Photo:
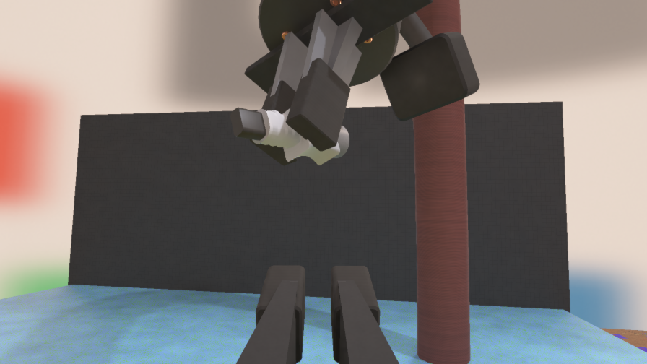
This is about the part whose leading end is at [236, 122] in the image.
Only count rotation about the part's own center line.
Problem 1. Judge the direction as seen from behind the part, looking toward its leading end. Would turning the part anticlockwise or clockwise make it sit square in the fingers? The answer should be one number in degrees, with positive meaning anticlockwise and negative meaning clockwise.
+9.9
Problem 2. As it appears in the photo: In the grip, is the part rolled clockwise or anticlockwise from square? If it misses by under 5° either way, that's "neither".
anticlockwise
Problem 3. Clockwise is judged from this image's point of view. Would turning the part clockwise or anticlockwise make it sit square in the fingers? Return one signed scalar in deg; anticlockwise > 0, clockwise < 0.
-9.9
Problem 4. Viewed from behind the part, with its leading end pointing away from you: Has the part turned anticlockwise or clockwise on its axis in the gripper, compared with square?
clockwise
